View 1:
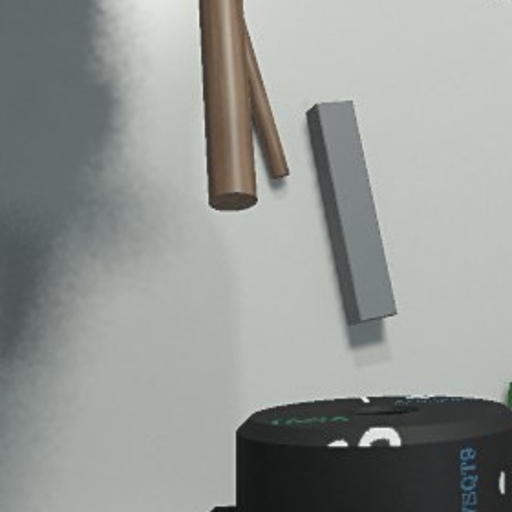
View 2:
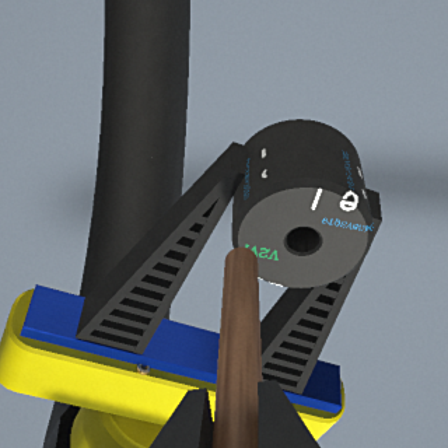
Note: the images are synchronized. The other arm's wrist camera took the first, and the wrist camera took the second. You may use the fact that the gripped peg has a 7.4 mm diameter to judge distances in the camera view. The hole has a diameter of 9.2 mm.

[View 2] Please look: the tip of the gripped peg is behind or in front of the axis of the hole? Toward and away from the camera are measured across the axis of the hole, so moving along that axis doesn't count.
in front
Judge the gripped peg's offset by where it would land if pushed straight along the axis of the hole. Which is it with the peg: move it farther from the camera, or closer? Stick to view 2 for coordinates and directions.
Move it farther from the camera, 20 mm.
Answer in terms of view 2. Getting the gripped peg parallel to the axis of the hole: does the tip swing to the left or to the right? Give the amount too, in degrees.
right, 1°
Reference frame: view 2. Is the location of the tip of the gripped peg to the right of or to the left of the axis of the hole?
left
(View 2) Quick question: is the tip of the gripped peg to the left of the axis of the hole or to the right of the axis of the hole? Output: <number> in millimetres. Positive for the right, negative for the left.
-15
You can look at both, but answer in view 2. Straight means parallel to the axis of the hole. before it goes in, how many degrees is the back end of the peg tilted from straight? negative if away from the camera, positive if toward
+18°
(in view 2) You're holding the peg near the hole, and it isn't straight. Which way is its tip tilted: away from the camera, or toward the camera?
away
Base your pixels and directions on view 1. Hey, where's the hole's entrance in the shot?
(381, 410)
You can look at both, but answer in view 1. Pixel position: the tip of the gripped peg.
(233, 202)
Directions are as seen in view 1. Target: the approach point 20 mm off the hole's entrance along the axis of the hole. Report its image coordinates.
(378, 264)
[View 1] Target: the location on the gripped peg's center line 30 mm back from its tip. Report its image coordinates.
(223, 37)
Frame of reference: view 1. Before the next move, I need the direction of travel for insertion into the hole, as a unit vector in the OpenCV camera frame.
[0.03, 0.99, -0.14]
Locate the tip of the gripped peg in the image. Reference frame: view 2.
(241, 262)
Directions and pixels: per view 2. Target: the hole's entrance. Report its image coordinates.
(303, 241)
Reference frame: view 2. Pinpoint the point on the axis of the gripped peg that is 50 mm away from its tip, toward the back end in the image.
(239, 389)
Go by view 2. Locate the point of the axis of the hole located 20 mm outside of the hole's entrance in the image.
(307, 292)
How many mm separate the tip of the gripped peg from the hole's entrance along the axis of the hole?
30 mm
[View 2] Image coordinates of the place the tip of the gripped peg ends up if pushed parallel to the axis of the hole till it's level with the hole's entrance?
(242, 183)
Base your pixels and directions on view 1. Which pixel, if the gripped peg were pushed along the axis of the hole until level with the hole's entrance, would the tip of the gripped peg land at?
(232, 405)
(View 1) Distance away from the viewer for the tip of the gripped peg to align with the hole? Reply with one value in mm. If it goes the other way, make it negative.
-14
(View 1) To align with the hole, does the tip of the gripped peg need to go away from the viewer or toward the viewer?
toward
